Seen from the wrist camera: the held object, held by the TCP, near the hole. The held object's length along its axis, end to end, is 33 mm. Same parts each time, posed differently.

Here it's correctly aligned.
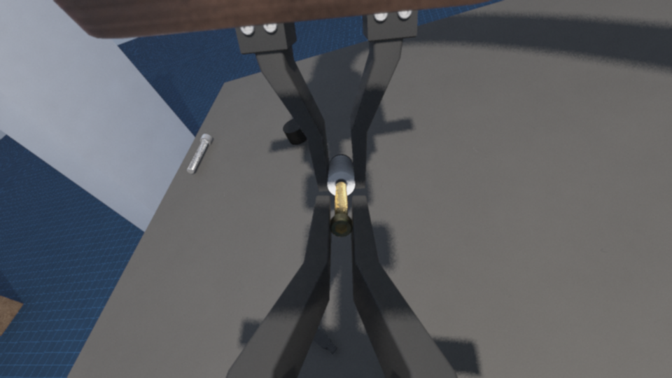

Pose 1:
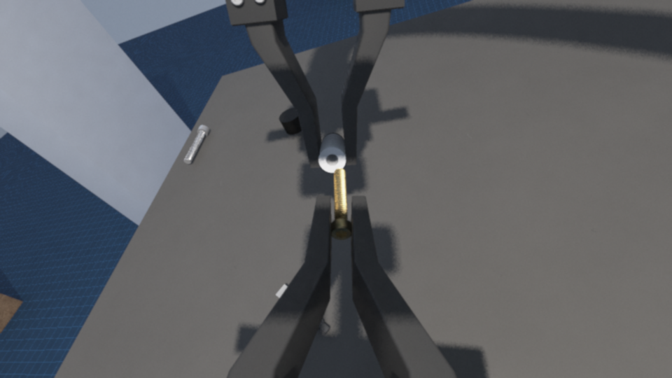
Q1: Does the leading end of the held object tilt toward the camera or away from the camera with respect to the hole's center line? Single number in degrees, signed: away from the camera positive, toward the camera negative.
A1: -18

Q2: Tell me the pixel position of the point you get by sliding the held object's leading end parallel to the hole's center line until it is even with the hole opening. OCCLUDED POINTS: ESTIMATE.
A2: [339, 163]
